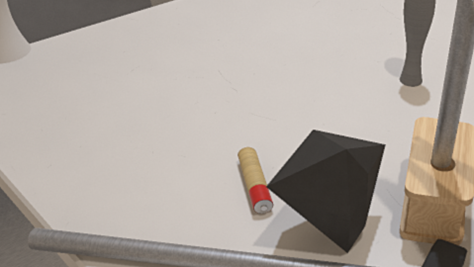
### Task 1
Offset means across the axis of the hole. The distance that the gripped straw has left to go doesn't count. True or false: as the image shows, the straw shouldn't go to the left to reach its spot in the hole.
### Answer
True
